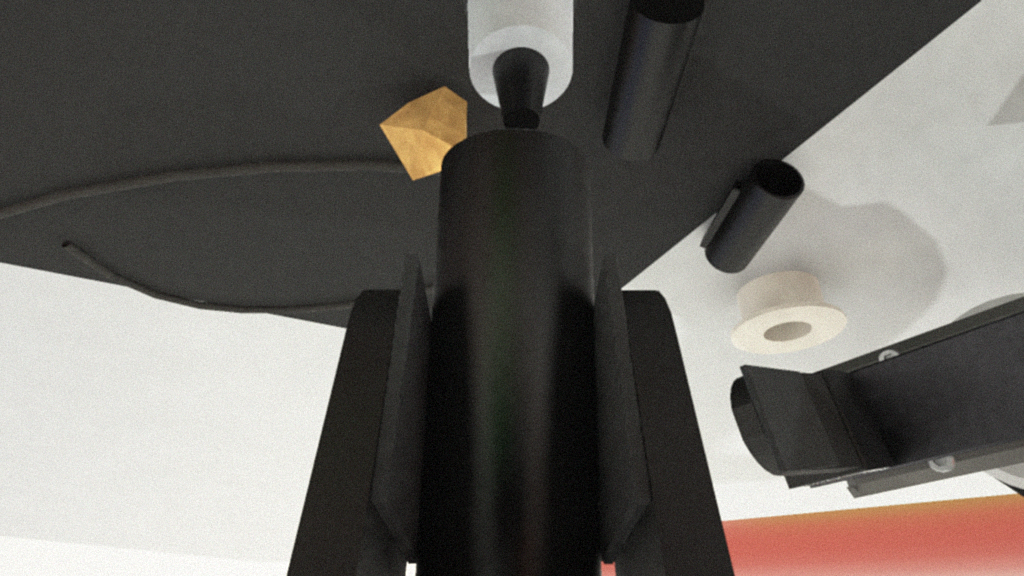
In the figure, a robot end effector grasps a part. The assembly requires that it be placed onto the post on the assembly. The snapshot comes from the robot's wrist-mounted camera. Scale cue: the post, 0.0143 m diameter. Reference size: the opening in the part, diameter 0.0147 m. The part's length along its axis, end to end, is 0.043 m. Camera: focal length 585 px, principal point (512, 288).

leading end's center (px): (515, 169)
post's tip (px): (521, 121)
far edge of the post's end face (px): (521, 134)
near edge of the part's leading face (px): (514, 126)
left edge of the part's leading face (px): (441, 169)
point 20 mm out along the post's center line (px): (523, 265)
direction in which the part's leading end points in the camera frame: [0.02, -0.95, 0.32]
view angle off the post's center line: 44°
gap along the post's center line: 0.62 cm
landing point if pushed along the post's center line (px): (515, 130)
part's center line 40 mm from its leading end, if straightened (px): (516, 553)
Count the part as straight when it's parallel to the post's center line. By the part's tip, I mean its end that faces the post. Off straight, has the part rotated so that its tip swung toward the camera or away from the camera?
Toward the camera
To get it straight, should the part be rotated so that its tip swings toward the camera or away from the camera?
Away from the camera
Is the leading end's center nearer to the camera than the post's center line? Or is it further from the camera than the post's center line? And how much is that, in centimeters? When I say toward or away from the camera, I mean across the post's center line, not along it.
further, 0.14 cm
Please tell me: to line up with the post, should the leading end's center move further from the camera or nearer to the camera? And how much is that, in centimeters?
nearer, 0.14 cm
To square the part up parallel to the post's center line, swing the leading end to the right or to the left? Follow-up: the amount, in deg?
left, 1°
